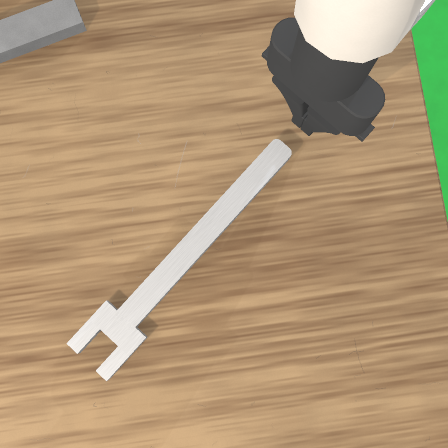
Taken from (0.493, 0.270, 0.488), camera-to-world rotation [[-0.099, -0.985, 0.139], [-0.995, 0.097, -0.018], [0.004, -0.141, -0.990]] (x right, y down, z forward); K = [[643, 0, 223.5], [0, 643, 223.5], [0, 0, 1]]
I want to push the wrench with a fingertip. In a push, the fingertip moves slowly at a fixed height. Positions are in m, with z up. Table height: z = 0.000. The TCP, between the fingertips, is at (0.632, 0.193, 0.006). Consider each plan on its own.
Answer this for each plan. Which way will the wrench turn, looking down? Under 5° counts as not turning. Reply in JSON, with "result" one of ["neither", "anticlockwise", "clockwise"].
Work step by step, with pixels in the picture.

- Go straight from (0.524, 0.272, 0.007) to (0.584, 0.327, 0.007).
Center of mass: (179, 261)
Path: (213, 273) to (134, 202)
Looking along the push, its line passes 0.010 m right of the center of mass.
Pushing on the right turns it counterclockwise.
Answer: {"result": "anticlockwise"}

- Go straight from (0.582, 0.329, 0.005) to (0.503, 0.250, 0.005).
Center of mass: (179, 261)
Path: (131, 205) to (245, 299)
Looking along the push, its line passes 0.010 m left of the center of mass.
Pushing on the left turns it clockwise.
Answer: {"result": "clockwise"}

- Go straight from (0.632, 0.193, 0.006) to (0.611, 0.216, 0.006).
Center of mass: (179, 261)
Path: (302, 125) to (276, 154)
The line of the push goes through the center of mass.
That leaves almost no lever to turn it.
Answer: {"result": "neither"}
